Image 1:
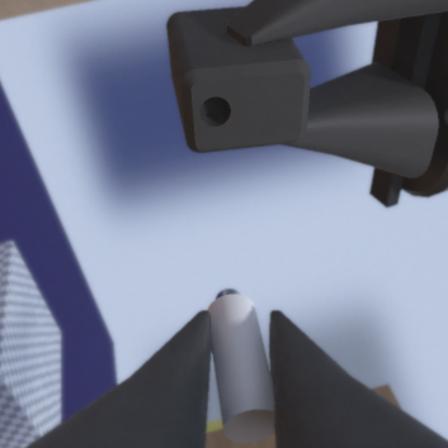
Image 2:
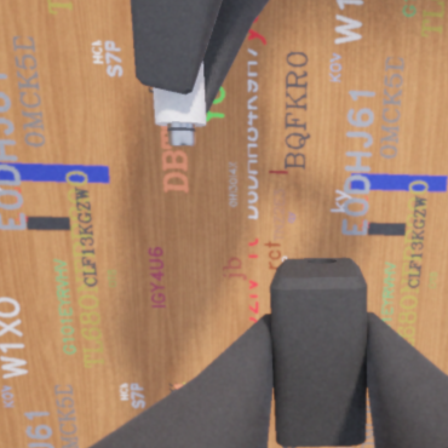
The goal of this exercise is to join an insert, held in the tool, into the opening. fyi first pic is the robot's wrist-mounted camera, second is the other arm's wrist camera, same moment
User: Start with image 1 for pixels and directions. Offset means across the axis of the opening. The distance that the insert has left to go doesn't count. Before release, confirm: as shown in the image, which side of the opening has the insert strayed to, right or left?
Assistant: Left
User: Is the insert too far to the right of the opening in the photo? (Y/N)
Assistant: N
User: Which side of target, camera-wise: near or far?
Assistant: Far.
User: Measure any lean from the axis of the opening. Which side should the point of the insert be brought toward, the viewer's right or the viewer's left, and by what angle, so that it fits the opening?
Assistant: The viewer's left, 2°
